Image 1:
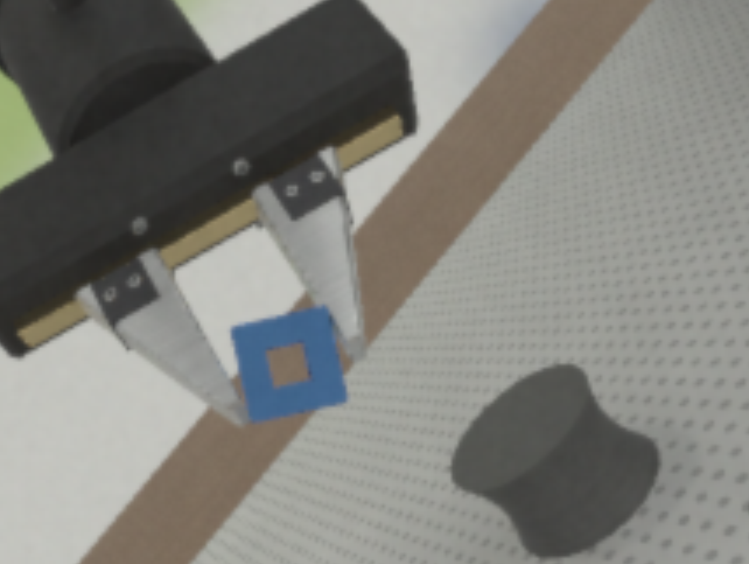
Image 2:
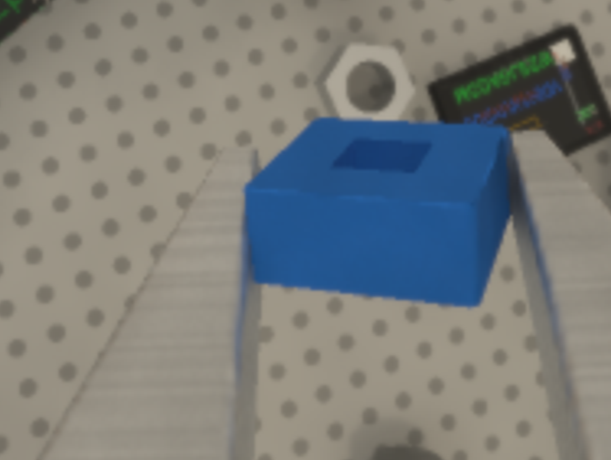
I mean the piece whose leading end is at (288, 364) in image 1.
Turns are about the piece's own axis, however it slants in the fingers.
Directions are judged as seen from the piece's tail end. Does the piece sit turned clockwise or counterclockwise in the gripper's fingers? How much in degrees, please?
counterclockwise, 16 degrees

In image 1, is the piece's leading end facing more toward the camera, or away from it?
toward

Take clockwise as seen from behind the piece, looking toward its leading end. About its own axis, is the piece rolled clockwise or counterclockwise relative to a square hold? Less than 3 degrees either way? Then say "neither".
counterclockwise

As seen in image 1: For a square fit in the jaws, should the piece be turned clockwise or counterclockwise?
counterclockwise

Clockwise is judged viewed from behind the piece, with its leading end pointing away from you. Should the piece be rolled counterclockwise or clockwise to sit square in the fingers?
clockwise
